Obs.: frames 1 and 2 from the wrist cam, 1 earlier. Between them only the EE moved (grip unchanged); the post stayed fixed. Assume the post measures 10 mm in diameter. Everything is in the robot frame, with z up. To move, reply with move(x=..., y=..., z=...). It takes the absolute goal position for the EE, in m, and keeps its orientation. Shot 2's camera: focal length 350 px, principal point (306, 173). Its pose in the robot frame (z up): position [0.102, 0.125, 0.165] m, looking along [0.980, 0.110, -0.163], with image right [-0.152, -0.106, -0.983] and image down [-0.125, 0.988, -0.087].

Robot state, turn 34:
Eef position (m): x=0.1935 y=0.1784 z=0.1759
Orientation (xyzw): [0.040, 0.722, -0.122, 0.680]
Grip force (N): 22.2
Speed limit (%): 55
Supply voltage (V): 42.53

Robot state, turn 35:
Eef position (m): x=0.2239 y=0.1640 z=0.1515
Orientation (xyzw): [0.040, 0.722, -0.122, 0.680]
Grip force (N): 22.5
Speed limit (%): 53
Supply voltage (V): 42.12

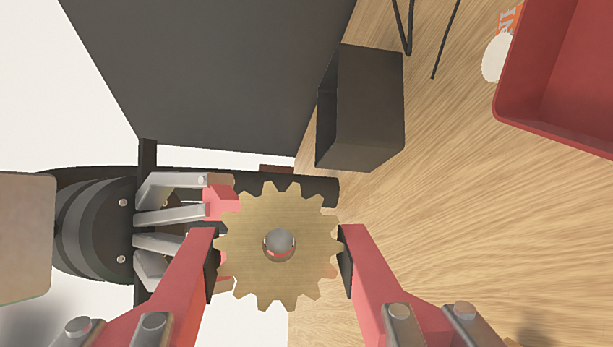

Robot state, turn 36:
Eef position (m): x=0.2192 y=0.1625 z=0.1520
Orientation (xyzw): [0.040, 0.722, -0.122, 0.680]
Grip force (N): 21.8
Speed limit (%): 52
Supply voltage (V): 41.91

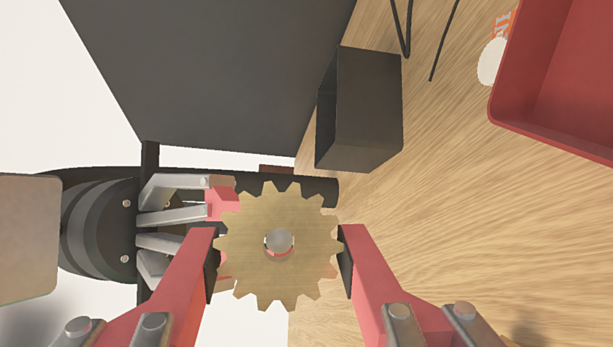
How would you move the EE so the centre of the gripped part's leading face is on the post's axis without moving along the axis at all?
move(x=0.2192, y=0.1625, z=0.1520)
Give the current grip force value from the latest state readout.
21.8 N
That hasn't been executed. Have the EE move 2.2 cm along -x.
move(x=0.1972, y=0.1625, z=0.1520)
